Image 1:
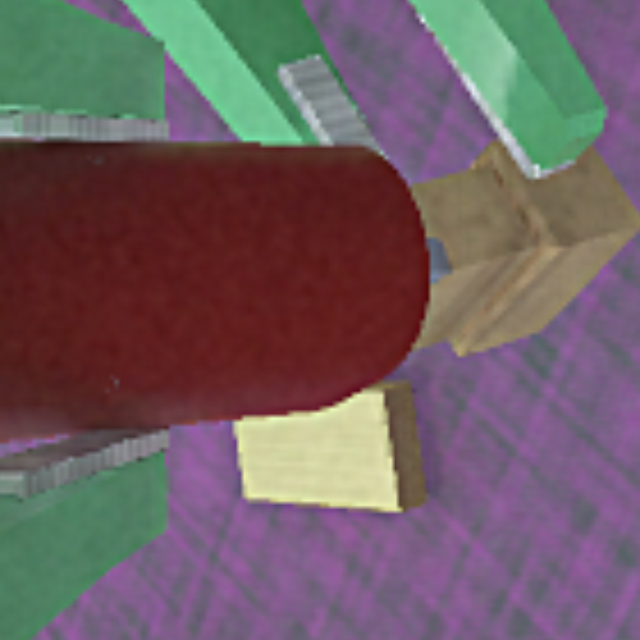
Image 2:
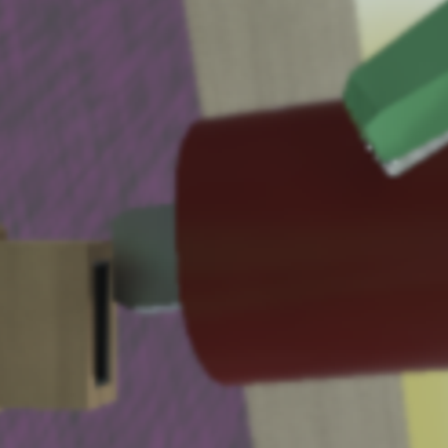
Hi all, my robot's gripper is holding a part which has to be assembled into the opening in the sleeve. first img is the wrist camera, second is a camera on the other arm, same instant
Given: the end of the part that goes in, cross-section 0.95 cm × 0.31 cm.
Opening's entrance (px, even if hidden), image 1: [377, 280]
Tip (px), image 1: [418, 275]
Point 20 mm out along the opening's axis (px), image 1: [197, 331]
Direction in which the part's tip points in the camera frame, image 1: [0.76, -0.02, 0.65]
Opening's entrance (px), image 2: [102, 323]
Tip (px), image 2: [118, 263]
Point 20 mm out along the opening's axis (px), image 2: [314, 327]
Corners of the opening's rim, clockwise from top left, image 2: [94, 266], [109, 263], [110, 378], [95, 383]
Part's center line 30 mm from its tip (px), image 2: [427, 228]
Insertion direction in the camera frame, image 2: [-0.94, 0.00, 0.33]
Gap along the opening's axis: 0.7 mm
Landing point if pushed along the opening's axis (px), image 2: [111, 263]
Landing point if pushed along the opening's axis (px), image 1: [424, 273]

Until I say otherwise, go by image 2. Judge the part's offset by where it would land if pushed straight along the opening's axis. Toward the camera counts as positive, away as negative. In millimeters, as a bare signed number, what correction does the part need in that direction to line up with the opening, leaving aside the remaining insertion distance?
2.6

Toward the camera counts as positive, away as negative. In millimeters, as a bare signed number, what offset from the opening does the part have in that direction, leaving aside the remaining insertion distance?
-2.6

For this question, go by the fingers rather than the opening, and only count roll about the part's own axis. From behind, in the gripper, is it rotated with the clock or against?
against

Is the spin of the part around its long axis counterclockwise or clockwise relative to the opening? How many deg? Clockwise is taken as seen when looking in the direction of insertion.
Clockwise, 11.9°

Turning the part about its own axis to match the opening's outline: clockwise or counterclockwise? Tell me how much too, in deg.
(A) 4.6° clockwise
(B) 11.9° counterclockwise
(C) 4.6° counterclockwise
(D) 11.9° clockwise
B

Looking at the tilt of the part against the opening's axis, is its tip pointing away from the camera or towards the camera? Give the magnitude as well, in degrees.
Away, 8.4°

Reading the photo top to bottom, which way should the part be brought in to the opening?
Toward the bottom

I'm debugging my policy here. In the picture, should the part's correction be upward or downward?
Downward

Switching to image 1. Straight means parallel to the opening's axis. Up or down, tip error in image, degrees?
Down 9.9°

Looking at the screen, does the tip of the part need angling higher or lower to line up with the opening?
Higher
